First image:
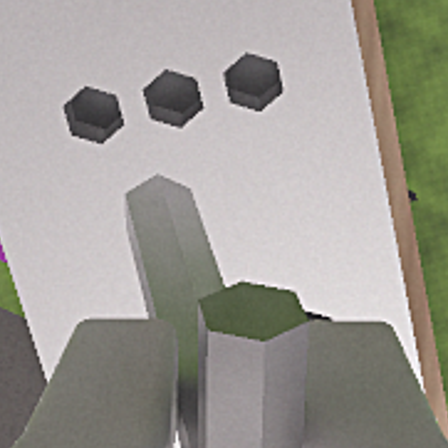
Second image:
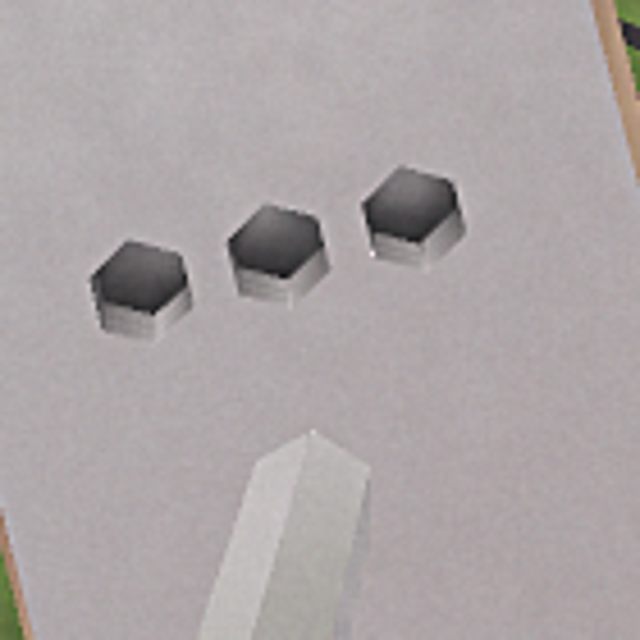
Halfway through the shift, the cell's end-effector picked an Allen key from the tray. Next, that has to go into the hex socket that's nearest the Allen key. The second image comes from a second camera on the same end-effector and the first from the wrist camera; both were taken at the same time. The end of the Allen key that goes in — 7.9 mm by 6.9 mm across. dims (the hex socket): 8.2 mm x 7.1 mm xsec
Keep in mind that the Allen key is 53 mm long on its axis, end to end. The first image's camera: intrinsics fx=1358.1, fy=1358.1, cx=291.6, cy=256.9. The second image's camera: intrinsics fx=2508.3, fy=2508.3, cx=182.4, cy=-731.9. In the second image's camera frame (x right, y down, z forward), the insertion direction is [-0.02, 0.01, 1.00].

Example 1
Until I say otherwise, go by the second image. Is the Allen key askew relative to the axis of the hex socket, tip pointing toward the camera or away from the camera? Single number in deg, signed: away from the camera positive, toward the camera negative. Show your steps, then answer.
Tip at (314, 494)
10 mm back along its center line: (294, 568)
If it were straight, that would be at (327, 579)
The difference has a component of 14.2 px toward the camera
At about 17.71 px/mm, that's 14.2 / 17.71 = 0.8 mm
Its back end leans asin(0.8 / 10) = 5° that way, so its tip points away from the camera
Answer: 5
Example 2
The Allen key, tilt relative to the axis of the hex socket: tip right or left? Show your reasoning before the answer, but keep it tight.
Tip at (314, 494)
10 mm back along its center line: (294, 568)
If it were straight, that would be at (327, 579)
The difference has a component of 31.1 px left
At about 17.67 px/mm, that's 31.1 / 17.67 = 1.8 mm
Its back end leans asin(1.8 / 10) = 10° that way, so its tip points right
Answer: right
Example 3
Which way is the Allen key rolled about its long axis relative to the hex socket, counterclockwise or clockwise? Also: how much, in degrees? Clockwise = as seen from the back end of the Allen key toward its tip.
clockwise, 13 degrees
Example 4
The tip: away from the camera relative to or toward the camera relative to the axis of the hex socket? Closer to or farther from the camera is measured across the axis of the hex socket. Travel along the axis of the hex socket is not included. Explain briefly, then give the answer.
The second image: tip at (314, 494), hex socket at (278, 256)
The first image: tip at (157, 205), hex socket at (173, 99)
Let g be the gap along the axis, d the offset away from the second image's camera, and s the offset to the right in the second image
s ≈ 0.1 mm
In the second image it looks 13.6 mm out along the axis: 0.36 g + 0.93 d = 13.6
In the first image it looks 11.2 mm out along the axis: 0.34 g - 0.91 d + 0.23 s = 11.2
Solving: g = 35.4 mm, d = 0.9 mm
Answer: away
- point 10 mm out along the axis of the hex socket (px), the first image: (169, 126)
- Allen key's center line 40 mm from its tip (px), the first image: (225, 433)
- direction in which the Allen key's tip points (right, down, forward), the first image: [-0.22, -0.49, 0.85]
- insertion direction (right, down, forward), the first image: [-0.04, -0.44, 0.90]
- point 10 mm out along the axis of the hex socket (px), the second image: (286, 310)
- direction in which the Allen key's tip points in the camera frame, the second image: [0.17, 0.06, 0.98]
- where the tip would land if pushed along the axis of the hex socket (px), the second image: (280, 266)
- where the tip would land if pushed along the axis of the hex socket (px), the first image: (172, 93)
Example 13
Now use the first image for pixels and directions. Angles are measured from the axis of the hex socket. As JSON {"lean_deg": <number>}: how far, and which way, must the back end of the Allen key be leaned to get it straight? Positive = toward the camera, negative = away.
{"lean_deg": 2}
